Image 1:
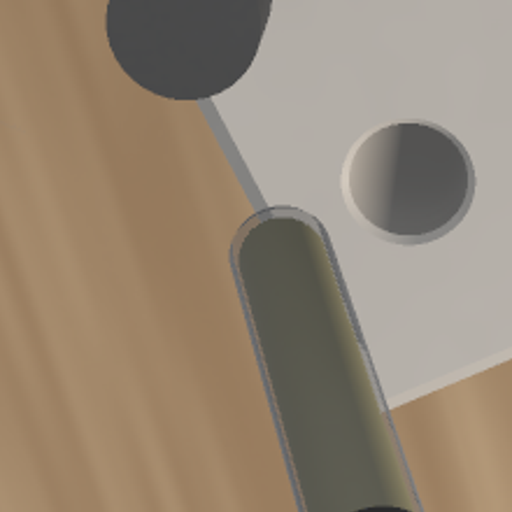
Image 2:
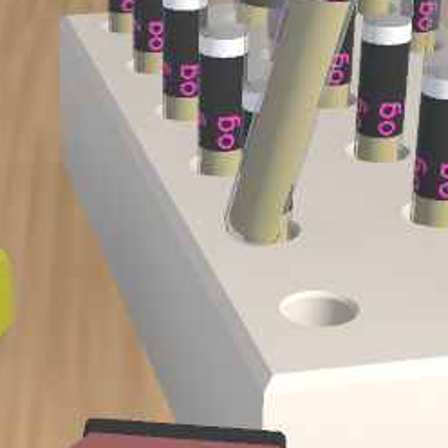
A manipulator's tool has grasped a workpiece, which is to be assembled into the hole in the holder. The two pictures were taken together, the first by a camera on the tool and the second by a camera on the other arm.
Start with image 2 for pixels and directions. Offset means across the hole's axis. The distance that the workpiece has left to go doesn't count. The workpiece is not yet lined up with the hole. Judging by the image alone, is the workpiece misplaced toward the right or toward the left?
Toward the left
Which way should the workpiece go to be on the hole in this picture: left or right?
right
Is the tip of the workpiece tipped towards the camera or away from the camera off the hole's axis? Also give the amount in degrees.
Away, 14°
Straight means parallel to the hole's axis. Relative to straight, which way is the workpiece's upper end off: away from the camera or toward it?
Its upper end is off toward the camera.
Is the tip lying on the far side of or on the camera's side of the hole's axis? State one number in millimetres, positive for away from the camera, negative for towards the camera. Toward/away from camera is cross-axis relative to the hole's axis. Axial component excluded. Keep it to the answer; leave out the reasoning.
0
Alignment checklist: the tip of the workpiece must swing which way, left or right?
right
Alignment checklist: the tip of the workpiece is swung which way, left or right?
left
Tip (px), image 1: (277, 245)
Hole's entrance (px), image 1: (408, 182)
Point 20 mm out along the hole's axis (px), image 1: (397, 270)
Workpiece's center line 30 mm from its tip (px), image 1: (349, 475)
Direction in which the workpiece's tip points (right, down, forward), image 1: [-0.16, -0.57, 0.81]
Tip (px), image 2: (251, 229)
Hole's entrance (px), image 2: (319, 308)
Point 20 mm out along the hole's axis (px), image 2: (326, 175)
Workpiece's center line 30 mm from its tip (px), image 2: (307, 44)
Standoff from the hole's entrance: 12 mm
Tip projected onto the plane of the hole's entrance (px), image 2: (248, 305)
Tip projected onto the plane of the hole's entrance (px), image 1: (290, 195)
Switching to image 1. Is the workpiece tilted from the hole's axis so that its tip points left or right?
Left
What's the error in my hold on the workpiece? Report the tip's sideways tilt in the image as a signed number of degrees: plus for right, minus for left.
-16°
